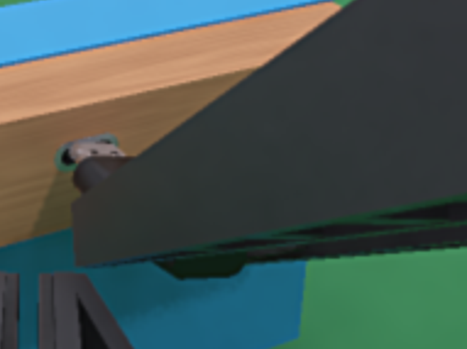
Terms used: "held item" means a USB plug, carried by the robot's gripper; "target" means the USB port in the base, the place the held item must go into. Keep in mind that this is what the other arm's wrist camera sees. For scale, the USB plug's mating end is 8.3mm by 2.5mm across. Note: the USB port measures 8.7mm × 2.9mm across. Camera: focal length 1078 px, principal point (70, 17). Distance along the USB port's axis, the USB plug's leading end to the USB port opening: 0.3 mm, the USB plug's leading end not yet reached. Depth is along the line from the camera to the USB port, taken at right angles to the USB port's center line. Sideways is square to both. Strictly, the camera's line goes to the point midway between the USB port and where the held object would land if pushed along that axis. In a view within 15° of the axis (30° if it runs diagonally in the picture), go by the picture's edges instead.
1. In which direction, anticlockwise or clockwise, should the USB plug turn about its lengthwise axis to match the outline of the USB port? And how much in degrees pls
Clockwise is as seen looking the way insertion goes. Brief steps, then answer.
Across its leading end, its midline runs from (89, 157) to (94, 142)
Matched to the USB port, that would run from (91, 156) to (91, 142)
So it's rolled about 16° clockwise
So: 16° anticlockwise
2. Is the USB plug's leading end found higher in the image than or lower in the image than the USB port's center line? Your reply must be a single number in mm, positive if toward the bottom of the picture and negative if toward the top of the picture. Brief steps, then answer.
Leading end at (91, 149), USB port at (86, 152)
Gap along the axis ≈ 0.3 mm
Pushed straight in, it lands at (90, 148)
Its miss has a component of 5.6 px toward the top of the picture
Scale that way ≈ 6.64 px/mm
Offset = 5.6 / 6.64 = 0.8 mm
So: -0.8
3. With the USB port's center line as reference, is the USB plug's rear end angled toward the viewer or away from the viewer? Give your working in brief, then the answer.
If it were straight, the USB plug would be seen about 40° from end-on
It's seen about 42° from end-on
Its rear end leans 42 - 40 = 2° away from the viewer, so its leading end points toward the viewer
So: Away
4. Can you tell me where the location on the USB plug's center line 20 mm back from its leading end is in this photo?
(162, 217)
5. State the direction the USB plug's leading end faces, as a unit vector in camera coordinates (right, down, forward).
[-0.47, -0.36, 0.81]
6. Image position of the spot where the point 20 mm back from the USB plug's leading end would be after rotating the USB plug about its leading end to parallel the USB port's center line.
(159, 215)
